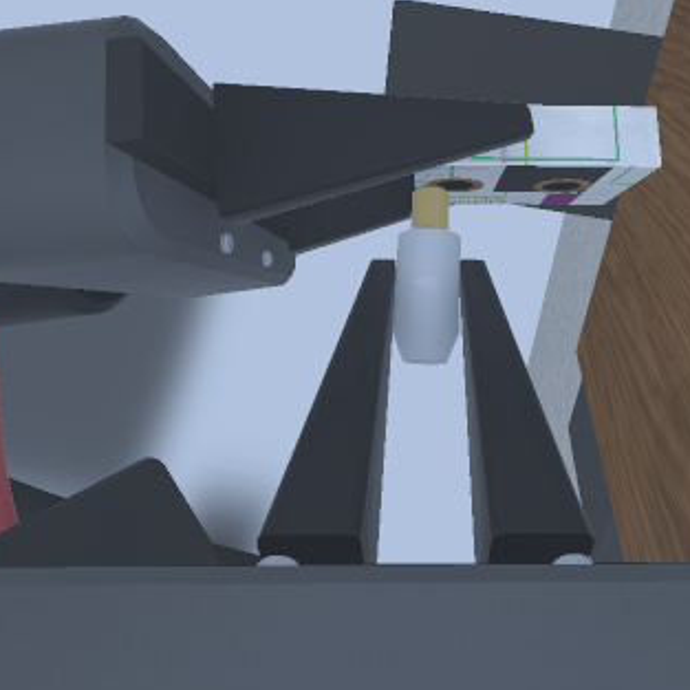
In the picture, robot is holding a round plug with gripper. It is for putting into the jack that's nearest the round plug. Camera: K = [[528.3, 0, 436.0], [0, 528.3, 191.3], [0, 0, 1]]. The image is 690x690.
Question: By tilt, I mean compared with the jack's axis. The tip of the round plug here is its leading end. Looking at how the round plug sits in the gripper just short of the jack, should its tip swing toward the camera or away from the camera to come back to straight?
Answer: Its tip should swing 10° toward the camera.
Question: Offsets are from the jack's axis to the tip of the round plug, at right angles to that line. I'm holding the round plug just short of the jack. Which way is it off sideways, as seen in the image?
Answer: Left.
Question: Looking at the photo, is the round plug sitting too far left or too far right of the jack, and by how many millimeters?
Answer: Too far left, 6.8 mm
